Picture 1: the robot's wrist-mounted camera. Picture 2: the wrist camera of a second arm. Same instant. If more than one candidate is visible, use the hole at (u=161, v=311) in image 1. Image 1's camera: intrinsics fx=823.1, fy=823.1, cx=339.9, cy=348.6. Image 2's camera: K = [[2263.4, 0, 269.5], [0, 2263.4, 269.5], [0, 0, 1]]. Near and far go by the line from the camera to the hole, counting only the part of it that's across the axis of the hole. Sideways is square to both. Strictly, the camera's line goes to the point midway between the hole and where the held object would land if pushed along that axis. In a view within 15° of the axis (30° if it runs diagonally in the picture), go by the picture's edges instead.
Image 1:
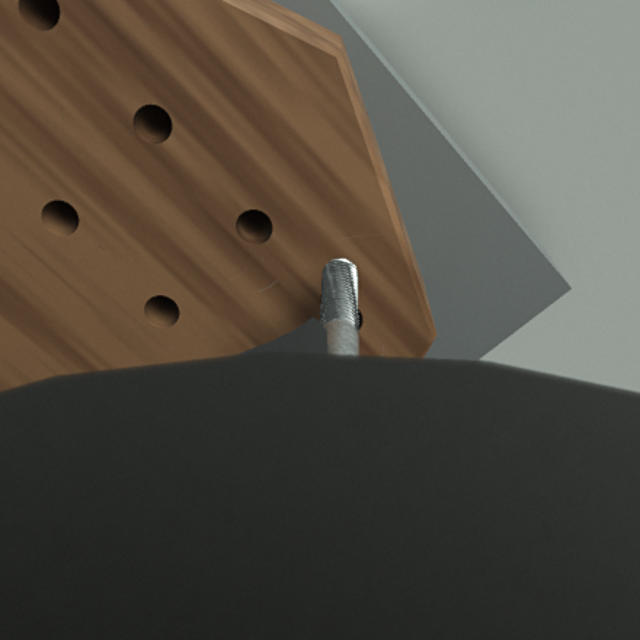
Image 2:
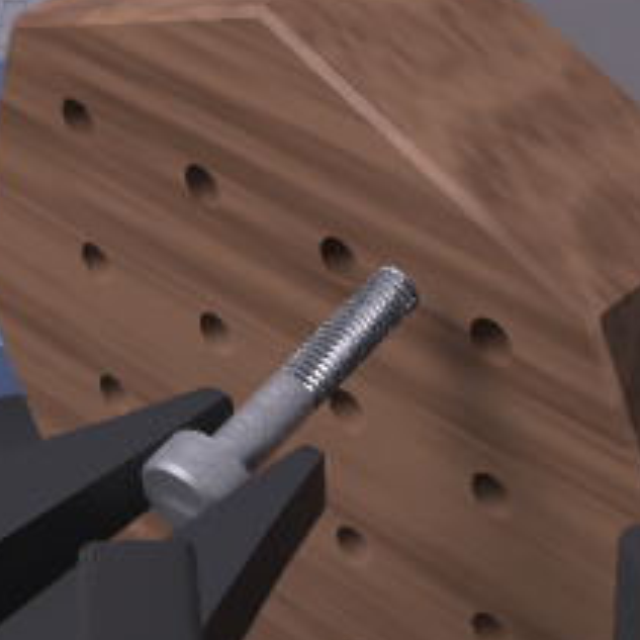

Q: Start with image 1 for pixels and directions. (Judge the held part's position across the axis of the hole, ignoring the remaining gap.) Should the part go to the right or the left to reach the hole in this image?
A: The left

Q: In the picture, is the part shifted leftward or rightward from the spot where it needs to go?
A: It's shifted rightward.

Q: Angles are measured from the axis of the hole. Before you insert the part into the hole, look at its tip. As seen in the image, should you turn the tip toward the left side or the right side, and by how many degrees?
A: The right side, 2 degrees

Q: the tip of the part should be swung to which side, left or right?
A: right

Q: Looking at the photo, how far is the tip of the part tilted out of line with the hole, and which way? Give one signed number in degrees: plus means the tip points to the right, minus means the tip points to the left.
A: -2°

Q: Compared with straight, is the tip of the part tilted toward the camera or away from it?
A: The tip is tilted 9° toward the camera.

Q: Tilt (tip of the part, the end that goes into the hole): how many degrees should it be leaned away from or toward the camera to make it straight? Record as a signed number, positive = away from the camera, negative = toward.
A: 9°

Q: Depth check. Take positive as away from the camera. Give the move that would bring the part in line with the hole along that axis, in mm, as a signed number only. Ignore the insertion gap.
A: +17.9

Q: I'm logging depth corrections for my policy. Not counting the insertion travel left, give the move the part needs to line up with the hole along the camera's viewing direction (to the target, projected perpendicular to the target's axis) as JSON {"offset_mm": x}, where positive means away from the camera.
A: {"offset_mm": 17.9}
